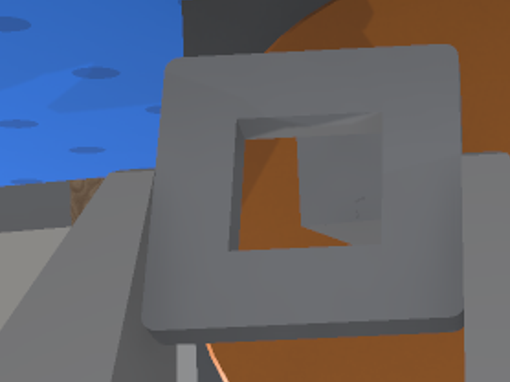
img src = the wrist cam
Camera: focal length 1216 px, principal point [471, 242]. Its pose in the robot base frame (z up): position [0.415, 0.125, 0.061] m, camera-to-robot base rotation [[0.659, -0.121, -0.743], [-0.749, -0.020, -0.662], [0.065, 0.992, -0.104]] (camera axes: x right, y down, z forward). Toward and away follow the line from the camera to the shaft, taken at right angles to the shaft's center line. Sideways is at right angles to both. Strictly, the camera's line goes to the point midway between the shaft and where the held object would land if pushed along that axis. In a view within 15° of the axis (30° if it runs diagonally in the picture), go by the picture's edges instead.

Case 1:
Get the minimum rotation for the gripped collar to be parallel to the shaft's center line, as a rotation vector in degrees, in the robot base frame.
[15, -13, 7]

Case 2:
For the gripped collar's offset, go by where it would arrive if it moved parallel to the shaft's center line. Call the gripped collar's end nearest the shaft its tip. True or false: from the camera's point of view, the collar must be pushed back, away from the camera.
True

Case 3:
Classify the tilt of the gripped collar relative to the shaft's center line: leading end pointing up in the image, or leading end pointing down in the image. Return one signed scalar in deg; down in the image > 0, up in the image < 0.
21

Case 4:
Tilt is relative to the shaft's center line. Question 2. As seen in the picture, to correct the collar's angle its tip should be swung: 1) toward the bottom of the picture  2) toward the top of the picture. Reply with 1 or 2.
2

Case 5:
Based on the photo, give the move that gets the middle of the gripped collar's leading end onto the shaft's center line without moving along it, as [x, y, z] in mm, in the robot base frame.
[0.3, -0.2, -5.1]

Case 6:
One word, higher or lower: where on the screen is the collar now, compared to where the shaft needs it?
lower

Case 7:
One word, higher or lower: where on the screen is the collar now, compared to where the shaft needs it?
lower
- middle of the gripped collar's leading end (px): [313, 199]
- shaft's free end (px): [349, 169]
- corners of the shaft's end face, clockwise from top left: [295, 122], [397, 112], [403, 217], [301, 226]
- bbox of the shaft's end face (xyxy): [295, 112, 403, 226]
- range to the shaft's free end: 13.7 cm
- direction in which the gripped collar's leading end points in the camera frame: [0.05, 0.43, 0.90]
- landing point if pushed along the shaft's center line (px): [348, 214]
